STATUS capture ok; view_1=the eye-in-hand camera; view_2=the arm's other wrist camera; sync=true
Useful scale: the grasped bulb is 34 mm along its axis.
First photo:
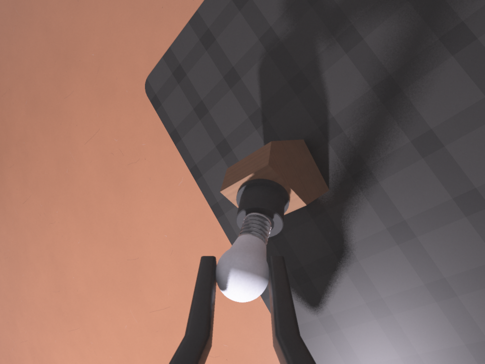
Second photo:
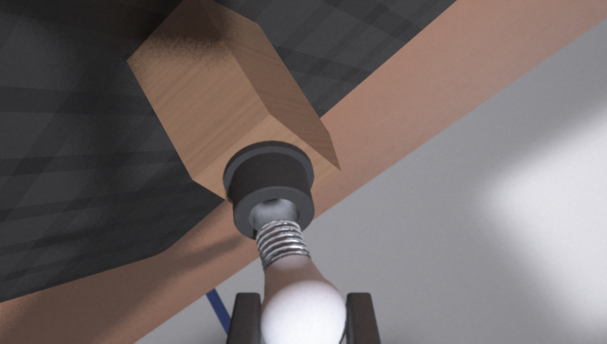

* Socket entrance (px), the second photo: (274, 216)
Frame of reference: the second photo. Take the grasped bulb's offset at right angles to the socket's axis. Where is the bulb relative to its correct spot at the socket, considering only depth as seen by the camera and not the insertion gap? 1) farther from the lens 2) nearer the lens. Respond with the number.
1
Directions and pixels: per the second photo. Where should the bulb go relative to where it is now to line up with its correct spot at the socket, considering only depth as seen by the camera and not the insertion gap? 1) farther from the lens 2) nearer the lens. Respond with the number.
2
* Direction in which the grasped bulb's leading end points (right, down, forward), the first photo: [0.27, -0.64, 0.72]
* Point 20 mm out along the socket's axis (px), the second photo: (284, 283)
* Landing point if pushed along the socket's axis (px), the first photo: (258, 217)
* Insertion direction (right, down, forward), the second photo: [-0.15, -0.67, 0.73]
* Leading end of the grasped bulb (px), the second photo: (277, 233)
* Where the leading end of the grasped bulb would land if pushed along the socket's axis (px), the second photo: (276, 226)
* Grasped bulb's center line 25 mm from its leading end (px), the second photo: (304, 319)
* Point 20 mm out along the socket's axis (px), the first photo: (253, 263)
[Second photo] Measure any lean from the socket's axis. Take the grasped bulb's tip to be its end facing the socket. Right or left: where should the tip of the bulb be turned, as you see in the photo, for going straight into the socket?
right
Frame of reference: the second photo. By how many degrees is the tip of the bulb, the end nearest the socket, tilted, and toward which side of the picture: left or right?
6.9° to the left
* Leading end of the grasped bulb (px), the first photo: (258, 221)
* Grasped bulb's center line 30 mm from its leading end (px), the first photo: (238, 287)
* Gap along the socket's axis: 2 mm
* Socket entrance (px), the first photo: (259, 223)
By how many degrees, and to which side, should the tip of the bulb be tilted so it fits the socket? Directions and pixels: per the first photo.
6.9° to the left
